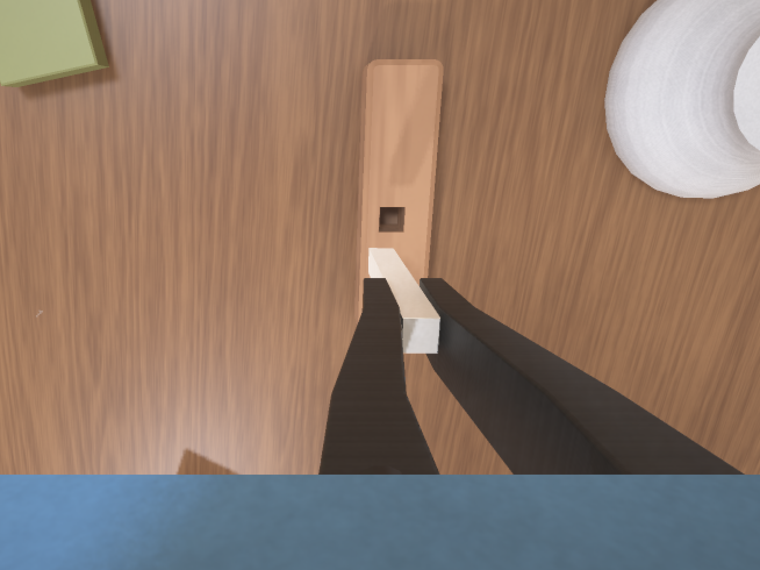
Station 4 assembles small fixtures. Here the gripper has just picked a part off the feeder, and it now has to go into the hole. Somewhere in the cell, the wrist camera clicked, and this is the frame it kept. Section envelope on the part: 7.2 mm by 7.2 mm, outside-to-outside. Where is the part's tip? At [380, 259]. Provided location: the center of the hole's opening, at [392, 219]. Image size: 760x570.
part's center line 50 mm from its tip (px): [408, 313]
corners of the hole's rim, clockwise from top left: [380, 207], [405, 207], [403, 231], [378, 231]
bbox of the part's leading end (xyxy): [368, 247, 393, 271]
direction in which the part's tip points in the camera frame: [0.02, -0.30, 0.96]
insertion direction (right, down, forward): [0.01, -0.32, 0.95]
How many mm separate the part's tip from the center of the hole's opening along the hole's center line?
Hard to tell from nearly end-on: probably 15 to 35 mm. A look from the side would help.
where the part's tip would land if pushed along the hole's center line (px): [372, 244]
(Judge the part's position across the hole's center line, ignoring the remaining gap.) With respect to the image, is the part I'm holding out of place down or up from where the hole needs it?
down
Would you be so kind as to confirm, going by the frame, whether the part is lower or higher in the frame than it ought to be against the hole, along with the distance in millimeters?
Lower, 8.3 mm
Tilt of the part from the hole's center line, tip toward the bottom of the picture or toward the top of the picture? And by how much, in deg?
down, 1°
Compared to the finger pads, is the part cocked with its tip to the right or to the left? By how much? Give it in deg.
right, 1°
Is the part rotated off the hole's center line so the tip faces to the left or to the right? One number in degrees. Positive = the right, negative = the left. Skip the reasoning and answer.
1
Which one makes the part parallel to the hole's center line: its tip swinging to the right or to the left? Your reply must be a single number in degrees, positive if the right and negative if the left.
-1
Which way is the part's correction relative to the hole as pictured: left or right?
Right
